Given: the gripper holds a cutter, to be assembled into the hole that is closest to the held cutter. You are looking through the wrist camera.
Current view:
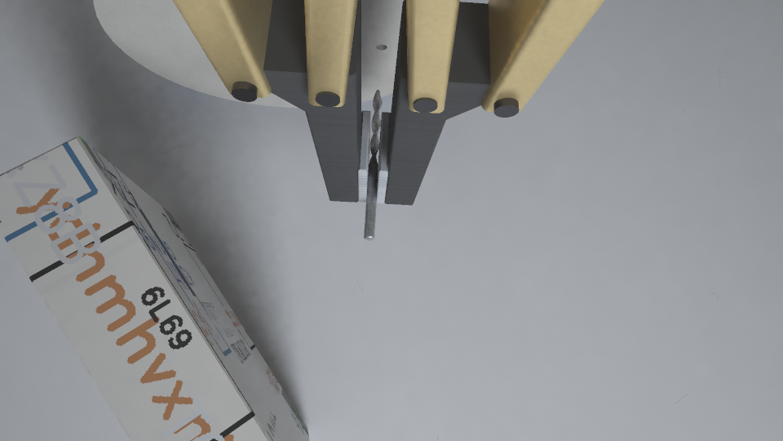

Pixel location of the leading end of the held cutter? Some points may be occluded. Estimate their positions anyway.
(378, 92)

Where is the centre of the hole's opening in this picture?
(381, 47)

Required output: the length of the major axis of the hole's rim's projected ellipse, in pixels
11

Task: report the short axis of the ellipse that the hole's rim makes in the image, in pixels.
5

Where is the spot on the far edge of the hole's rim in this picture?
(381, 50)

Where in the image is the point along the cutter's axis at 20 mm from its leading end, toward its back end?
(374, 147)

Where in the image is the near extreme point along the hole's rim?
(381, 44)

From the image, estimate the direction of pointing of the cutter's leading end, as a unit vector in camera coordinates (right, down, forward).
[0.04, -0.93, 0.37]

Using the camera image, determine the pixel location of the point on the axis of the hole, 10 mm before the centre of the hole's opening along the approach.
(382, 76)

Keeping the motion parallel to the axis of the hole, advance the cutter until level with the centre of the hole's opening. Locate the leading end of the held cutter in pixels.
(377, 50)

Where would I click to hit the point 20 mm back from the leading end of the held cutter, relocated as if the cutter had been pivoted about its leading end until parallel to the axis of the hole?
(379, 152)

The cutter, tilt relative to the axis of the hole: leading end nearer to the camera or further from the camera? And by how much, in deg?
12° further

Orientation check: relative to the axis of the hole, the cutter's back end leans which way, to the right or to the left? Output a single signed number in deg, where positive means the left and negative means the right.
+4

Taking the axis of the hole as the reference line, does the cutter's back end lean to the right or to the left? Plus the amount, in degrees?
4° left

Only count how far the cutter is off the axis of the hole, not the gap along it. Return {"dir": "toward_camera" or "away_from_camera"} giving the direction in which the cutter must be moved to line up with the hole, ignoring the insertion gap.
{"dir": "toward_camera"}

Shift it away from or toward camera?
Toward

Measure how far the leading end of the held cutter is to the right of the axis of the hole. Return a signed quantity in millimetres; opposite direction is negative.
-1.5
